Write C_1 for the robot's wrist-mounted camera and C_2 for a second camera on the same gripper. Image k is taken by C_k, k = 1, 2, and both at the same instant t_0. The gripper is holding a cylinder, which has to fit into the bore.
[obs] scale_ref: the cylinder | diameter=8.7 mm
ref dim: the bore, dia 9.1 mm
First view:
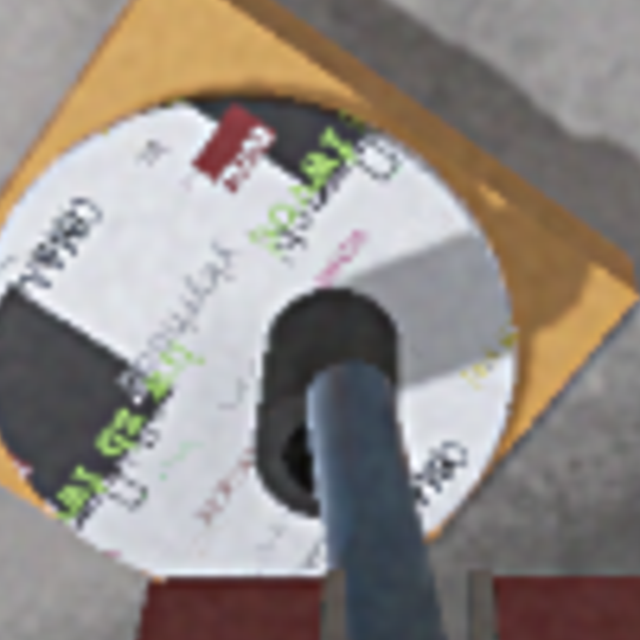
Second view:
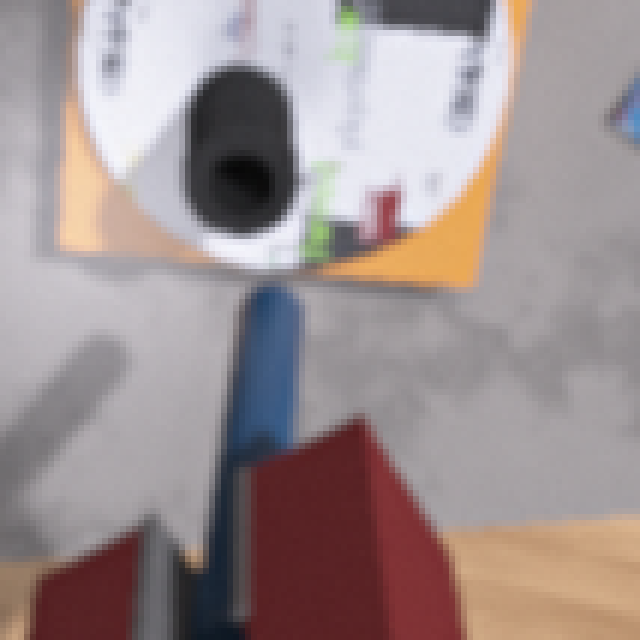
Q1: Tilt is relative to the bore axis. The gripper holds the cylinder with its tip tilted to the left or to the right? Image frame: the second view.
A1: The tip is tilted to the right.
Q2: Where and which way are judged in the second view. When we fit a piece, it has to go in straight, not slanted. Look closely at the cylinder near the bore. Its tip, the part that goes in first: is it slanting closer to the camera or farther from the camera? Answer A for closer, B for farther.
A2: A
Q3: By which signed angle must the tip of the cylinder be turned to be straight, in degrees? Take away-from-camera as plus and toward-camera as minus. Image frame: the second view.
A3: +3°
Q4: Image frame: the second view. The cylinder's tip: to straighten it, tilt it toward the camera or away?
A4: Away, by 3°.
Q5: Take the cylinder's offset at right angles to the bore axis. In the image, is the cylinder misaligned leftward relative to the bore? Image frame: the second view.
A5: No
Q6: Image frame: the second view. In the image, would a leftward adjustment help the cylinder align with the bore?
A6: Yes
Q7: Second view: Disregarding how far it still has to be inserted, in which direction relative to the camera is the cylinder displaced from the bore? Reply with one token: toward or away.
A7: away
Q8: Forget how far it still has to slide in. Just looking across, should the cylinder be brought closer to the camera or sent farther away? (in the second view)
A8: closer
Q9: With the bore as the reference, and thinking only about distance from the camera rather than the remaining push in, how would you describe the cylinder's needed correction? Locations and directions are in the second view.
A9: Closer to the camera
